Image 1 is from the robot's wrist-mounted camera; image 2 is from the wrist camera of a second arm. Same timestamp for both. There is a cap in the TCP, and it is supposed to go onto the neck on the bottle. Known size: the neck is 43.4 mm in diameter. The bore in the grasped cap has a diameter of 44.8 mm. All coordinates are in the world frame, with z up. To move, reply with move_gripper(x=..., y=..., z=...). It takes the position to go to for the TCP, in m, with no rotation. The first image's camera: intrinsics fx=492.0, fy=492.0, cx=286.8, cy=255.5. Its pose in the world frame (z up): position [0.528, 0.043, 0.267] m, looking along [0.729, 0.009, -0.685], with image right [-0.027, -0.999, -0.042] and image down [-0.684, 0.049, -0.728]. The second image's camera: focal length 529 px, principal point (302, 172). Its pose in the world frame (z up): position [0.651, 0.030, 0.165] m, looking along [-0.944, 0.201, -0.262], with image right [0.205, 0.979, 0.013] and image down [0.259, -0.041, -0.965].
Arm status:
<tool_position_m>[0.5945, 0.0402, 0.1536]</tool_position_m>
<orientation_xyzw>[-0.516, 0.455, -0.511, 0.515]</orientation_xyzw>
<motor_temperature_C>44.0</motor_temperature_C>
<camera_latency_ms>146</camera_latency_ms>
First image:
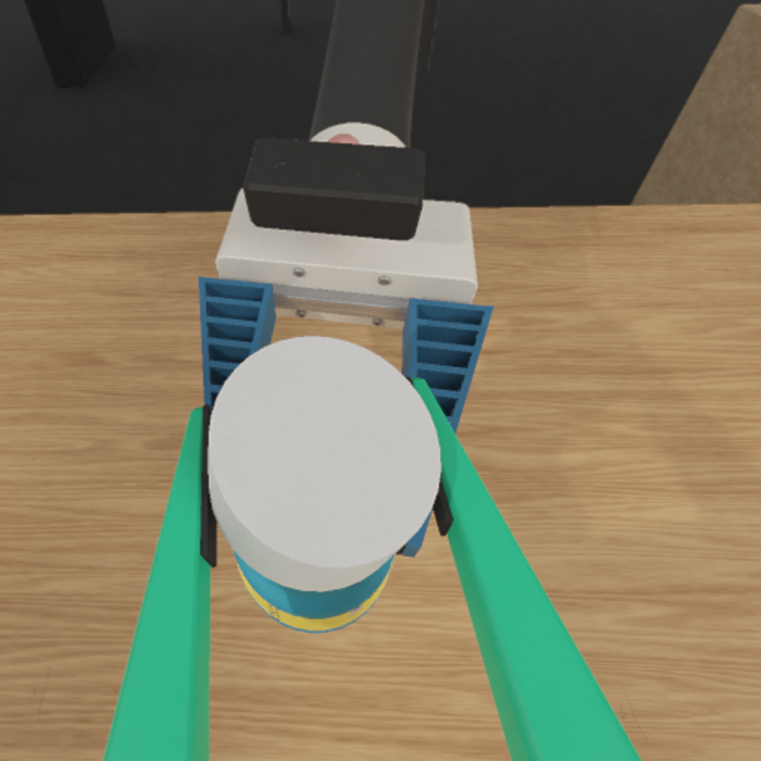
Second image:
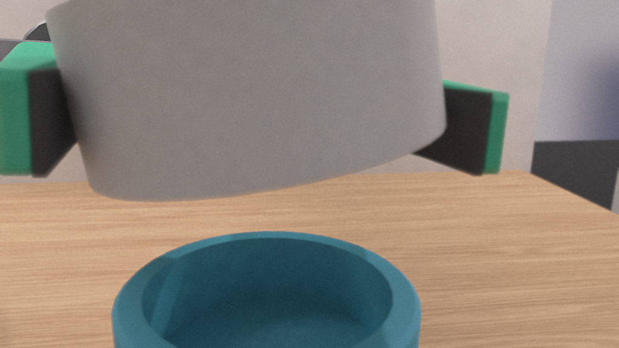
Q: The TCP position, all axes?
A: [0.5945, 0.0402, 0.1536]

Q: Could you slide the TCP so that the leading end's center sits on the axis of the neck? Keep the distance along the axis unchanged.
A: move_gripper(x=0.5985, y=0.0395, z=0.1535)

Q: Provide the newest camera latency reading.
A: 146 ms
